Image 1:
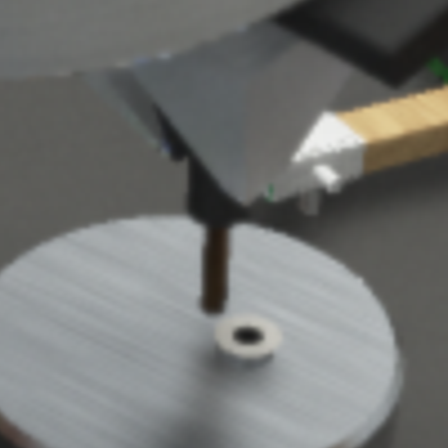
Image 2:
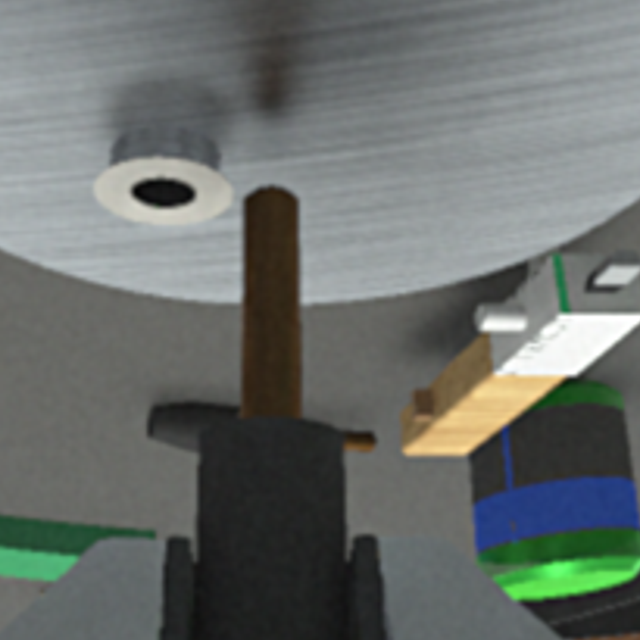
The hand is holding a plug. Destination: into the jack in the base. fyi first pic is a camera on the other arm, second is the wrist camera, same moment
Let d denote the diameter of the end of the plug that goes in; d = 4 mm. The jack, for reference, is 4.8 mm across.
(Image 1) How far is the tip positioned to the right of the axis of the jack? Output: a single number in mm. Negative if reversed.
-5
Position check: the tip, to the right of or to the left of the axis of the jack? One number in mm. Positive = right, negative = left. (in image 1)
-5
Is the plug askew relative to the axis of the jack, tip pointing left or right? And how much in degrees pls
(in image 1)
1° right
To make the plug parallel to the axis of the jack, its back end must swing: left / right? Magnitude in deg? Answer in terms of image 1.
1° right
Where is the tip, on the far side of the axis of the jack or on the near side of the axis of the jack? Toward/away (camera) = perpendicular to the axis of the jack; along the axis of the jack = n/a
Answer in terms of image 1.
Far side
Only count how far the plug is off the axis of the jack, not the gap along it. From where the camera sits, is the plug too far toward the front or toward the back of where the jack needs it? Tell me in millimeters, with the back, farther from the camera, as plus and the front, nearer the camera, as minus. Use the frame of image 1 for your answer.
+5 mm
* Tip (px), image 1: [213, 310]
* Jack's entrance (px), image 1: [247, 335]
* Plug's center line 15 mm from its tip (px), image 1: [217, 228]
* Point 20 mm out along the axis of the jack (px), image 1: [256, 222]
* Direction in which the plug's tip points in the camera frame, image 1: [-0.04, 0.71, 0.70]
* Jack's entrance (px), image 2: [163, 192]
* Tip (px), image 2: [270, 194]
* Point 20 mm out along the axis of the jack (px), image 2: [150, 466]
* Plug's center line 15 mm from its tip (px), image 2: [271, 395]
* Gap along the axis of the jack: 0 mm
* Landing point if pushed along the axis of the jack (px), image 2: [270, 192]
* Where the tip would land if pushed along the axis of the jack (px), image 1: [213, 311]
